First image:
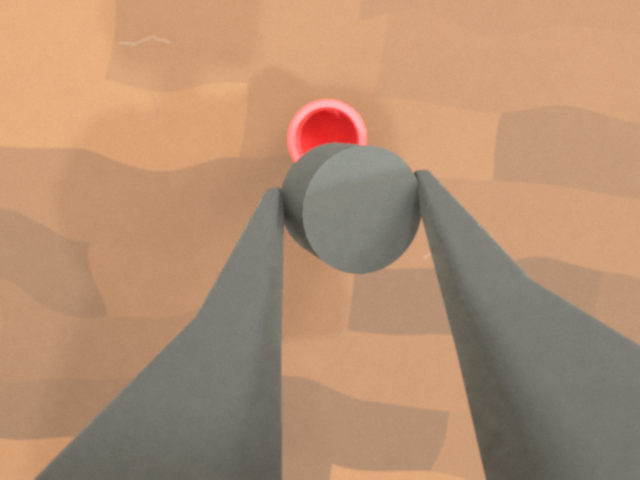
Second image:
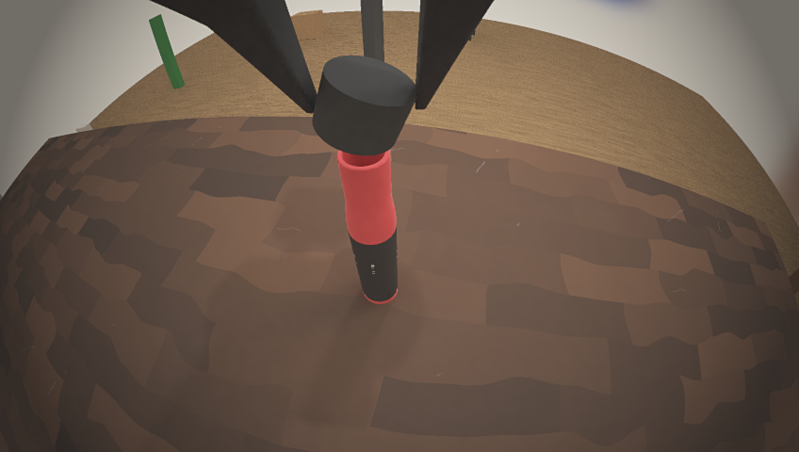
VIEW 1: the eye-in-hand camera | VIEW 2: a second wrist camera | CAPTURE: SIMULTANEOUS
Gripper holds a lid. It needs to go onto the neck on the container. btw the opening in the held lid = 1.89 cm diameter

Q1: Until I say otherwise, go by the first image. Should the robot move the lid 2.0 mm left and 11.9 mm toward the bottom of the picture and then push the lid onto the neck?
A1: No. That move goes the wrong way. Tilt the lid's back end 21 deg left, pivoting on its leading end. Shift the lid 2.0 mm left and 11.9 mm toward the top of the picture. Then push it straight on.
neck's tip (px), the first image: [327, 139]
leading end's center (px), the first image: [334, 200]
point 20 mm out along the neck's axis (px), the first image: [324, 141]
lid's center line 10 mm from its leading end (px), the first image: [353, 207]
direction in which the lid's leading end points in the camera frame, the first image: [-0.32, -0.19, 0.93]
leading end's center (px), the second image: [355, 126]
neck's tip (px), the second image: [363, 152]
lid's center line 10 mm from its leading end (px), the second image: [365, 95]
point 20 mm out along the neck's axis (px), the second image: [357, 99]
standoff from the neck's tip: 18.3 mm
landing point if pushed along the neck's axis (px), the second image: [361, 176]
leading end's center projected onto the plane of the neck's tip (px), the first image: [335, 191]
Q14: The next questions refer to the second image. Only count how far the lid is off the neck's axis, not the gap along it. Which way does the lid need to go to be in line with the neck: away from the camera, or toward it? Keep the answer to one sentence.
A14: It needs to go away from the camera.
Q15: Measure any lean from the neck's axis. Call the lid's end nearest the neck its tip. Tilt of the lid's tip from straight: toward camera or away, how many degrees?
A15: Away, 7°
